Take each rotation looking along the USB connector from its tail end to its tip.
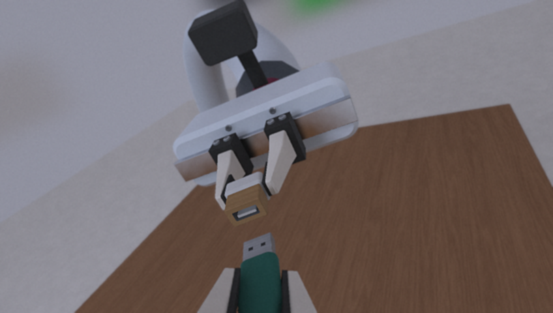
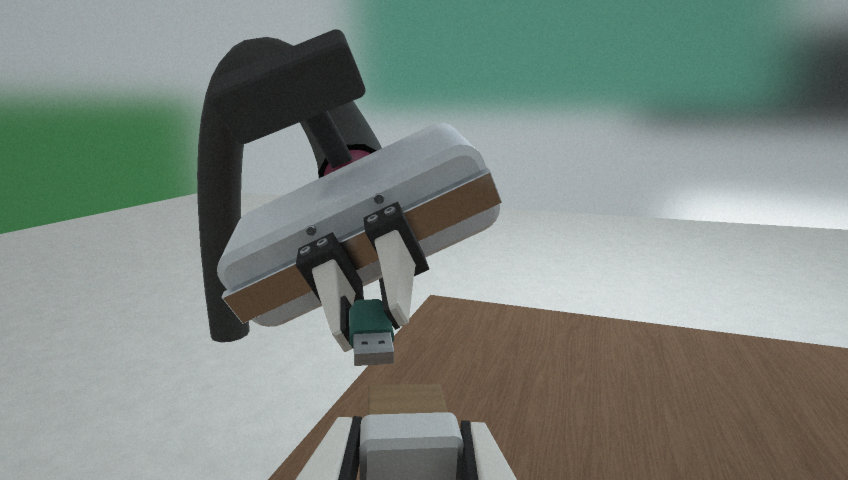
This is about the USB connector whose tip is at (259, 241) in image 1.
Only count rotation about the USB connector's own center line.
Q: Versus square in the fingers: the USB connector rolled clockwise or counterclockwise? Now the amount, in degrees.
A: 26° counterclockwise
